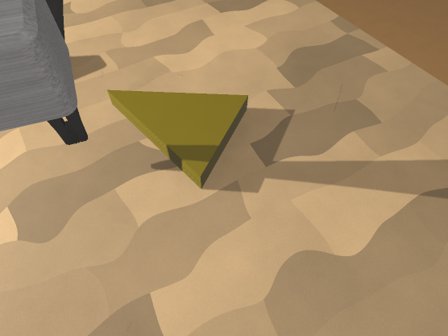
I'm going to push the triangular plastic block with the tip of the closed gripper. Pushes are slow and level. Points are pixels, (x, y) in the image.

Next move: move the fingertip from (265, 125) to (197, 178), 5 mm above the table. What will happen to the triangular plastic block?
It slides, and turns clockwise by about 10° (seen from above).
